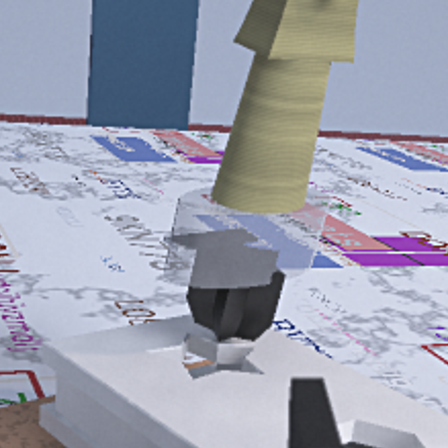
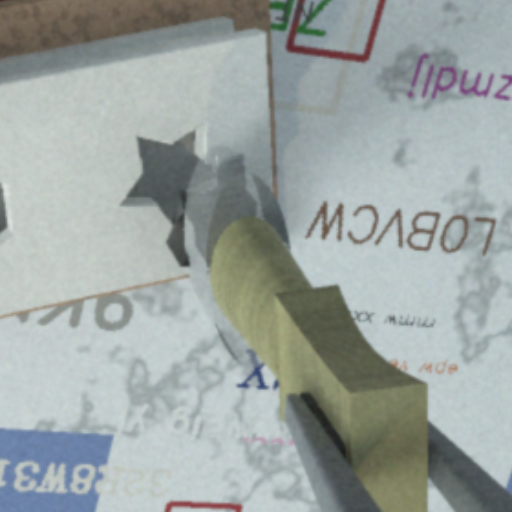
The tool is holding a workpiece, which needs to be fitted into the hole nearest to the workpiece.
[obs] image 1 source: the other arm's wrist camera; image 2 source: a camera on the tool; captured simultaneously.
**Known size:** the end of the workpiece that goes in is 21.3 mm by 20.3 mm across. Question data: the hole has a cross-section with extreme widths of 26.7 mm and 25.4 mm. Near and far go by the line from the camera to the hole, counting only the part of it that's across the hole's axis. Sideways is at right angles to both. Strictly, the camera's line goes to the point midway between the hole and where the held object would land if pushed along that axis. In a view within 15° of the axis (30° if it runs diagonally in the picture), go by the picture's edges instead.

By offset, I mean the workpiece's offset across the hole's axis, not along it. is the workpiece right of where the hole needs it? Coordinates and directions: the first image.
yes
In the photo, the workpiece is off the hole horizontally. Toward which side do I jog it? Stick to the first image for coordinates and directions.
The left side
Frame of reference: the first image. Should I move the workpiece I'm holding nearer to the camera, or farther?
I should move it nearer.
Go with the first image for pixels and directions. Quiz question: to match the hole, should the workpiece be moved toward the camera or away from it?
Toward it
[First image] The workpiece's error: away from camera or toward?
Away from the camera.
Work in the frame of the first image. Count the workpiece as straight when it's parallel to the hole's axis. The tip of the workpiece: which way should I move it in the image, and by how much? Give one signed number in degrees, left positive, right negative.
-7°
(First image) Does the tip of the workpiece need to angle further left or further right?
Further right
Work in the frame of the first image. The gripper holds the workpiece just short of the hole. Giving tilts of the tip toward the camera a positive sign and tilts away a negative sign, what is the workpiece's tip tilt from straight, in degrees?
-7°
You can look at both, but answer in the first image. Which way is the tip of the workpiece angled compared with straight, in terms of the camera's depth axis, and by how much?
Away from the camera, 7°
